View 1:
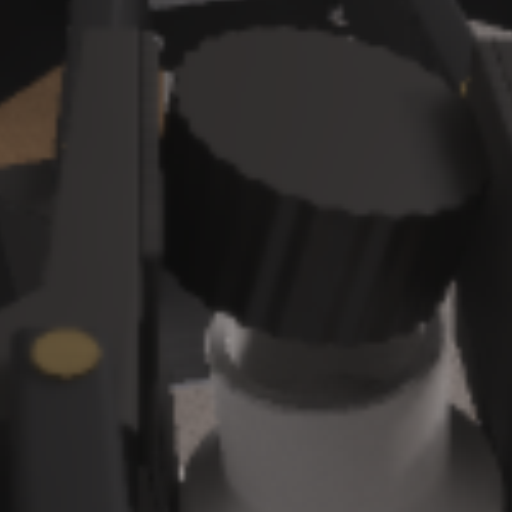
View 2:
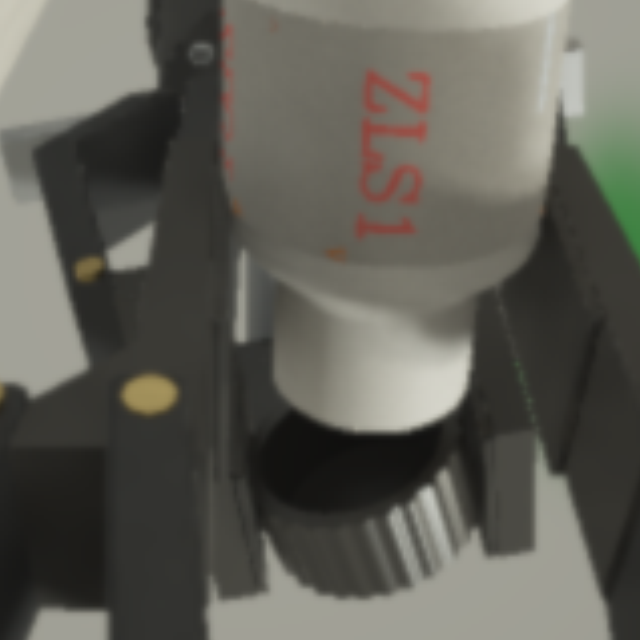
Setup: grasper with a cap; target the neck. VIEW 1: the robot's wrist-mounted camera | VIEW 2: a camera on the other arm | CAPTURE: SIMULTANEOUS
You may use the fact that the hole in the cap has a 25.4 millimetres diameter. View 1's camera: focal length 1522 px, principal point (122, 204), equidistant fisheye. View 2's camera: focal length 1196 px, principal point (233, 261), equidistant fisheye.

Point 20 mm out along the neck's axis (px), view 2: (359, 490)
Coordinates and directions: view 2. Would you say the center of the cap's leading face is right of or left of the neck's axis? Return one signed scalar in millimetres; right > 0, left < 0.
-1.9
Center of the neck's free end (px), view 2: (369, 372)
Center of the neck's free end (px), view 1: (325, 329)
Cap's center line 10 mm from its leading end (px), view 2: (367, 492)
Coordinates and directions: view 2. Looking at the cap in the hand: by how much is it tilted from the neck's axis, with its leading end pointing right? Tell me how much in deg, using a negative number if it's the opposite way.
-18.1
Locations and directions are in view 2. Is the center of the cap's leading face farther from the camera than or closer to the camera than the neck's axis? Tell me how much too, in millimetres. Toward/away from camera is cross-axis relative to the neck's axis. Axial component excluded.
Farther, 0.6 mm
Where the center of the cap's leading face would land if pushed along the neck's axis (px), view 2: (355, 368)
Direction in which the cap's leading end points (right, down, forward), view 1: [-0.17, 0.79, 0.59]
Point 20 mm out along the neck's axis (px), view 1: (308, 166)
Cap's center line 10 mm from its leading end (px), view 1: (323, 156)
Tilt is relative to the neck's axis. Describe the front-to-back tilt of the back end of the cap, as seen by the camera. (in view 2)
Leaning away from the camera
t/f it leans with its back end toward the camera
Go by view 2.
false
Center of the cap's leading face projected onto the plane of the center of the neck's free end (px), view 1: (308, 337)
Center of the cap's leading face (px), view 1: (298, 240)
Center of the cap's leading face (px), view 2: (349, 442)
